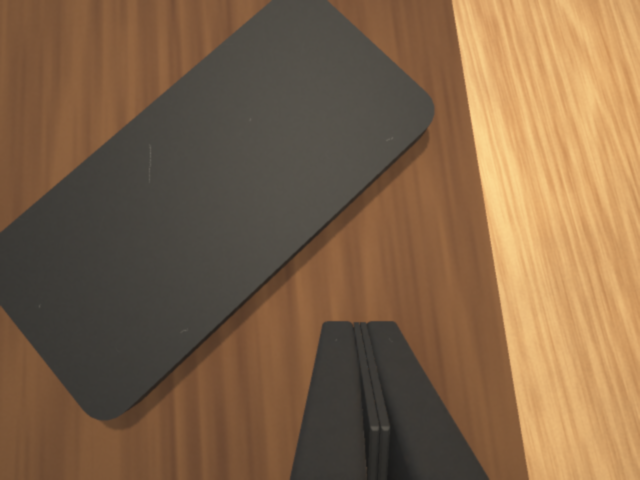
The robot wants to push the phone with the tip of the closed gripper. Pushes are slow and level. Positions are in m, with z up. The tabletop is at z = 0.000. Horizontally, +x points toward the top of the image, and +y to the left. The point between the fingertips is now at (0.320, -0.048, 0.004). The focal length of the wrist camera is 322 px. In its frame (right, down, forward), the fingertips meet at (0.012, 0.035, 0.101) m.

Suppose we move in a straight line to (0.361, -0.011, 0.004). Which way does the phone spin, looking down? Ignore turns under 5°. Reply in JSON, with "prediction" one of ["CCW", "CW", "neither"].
{"prediction": "neither"}
